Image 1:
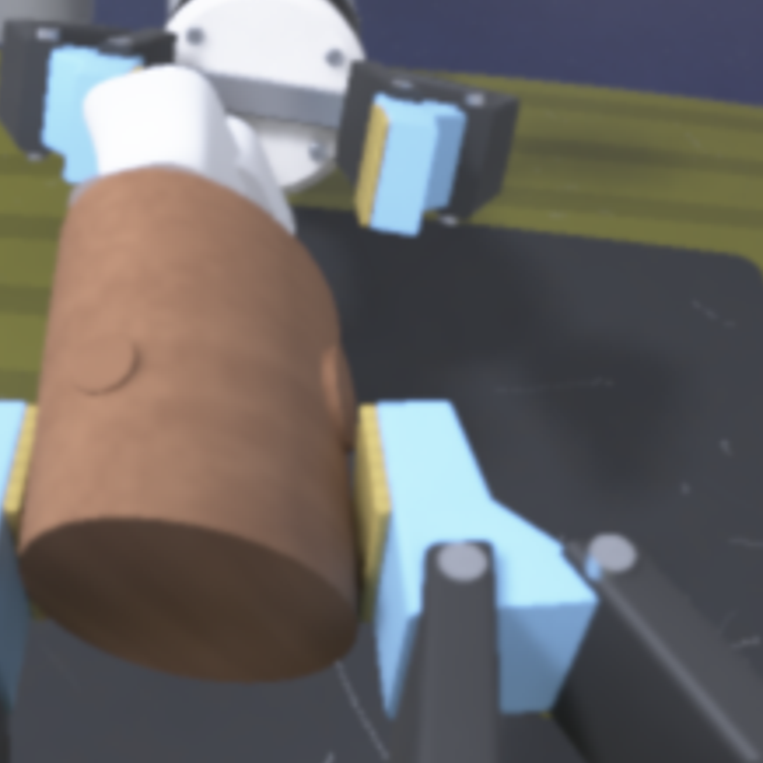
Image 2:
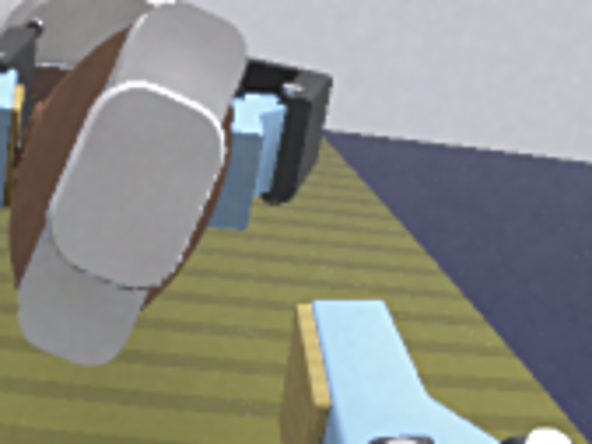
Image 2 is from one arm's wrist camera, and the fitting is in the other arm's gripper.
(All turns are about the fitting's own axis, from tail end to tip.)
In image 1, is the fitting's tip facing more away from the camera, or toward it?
Away

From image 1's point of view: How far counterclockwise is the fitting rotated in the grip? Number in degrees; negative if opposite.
18

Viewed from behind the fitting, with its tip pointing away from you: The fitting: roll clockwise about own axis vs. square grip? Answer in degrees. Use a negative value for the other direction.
-18

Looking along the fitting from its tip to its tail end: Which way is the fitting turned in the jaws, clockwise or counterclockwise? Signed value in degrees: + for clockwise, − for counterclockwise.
18

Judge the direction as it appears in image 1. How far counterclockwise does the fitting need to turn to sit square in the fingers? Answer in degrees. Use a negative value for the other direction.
-18
